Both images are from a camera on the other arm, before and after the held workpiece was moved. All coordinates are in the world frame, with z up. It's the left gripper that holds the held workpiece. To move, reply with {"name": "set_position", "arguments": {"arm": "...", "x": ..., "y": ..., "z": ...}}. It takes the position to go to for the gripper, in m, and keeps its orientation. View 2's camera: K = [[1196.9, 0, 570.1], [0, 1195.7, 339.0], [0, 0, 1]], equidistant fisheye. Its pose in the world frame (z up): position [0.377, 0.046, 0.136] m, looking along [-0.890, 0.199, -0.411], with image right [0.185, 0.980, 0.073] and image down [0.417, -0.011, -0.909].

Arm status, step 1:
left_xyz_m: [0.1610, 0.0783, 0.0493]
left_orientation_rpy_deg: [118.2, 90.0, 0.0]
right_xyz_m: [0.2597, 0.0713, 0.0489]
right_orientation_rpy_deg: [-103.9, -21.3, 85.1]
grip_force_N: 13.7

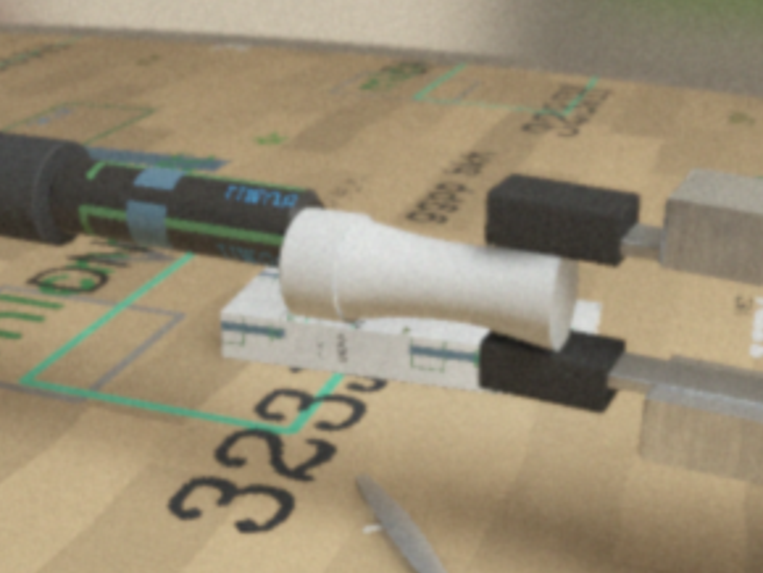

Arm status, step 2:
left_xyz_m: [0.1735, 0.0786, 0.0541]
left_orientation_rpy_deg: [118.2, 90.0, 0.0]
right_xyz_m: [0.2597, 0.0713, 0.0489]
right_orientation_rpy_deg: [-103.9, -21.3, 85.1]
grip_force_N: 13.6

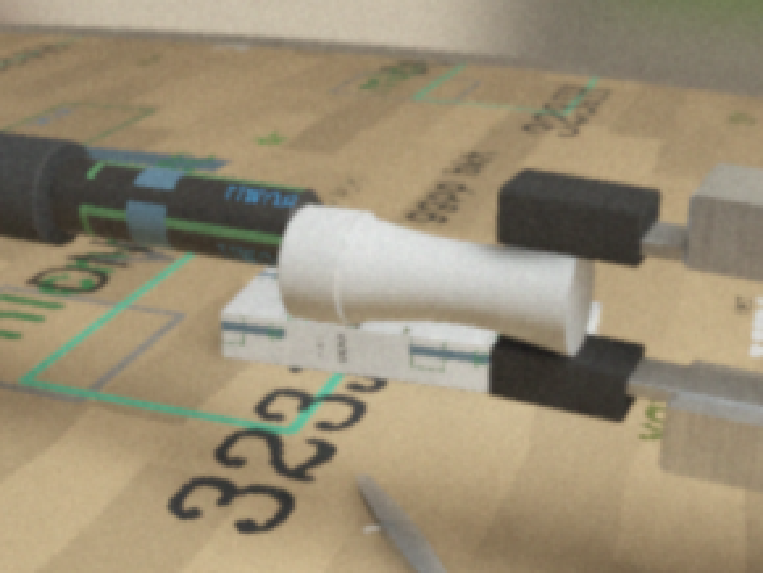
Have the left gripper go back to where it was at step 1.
{"name": "set_position", "arguments": {"arm": "left", "x": 0.1610, "y": 0.0783, "z": 0.0493}}
